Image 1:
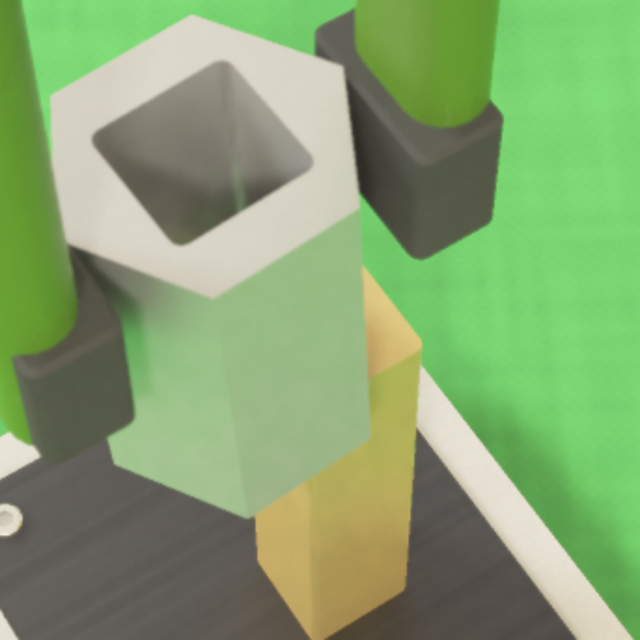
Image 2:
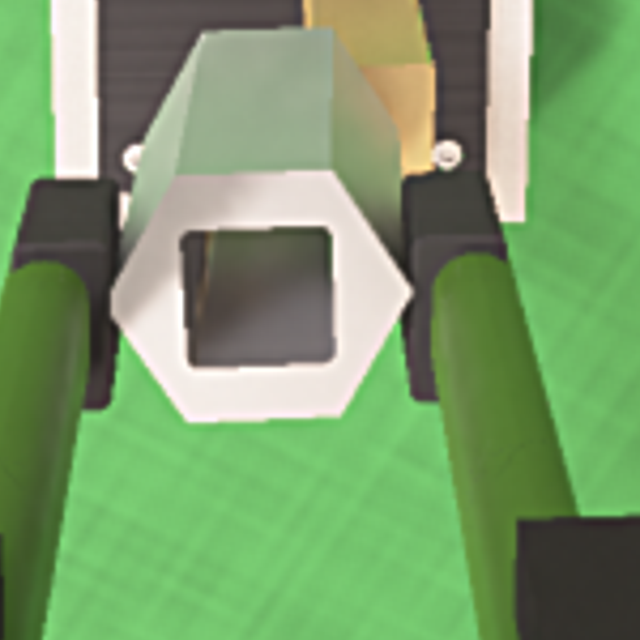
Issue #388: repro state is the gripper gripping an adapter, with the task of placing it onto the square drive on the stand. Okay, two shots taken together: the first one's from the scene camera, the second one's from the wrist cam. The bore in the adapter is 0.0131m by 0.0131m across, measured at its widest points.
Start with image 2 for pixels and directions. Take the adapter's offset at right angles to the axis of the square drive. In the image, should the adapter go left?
No

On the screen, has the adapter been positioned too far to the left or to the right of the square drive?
It has been positioned too far to the left.

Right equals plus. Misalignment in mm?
-10.8 mm

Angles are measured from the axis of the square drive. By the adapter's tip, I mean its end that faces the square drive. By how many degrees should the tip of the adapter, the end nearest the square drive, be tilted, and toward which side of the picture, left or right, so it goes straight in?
2° to the left

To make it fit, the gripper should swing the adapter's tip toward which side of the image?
Left

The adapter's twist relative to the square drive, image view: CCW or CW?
CCW
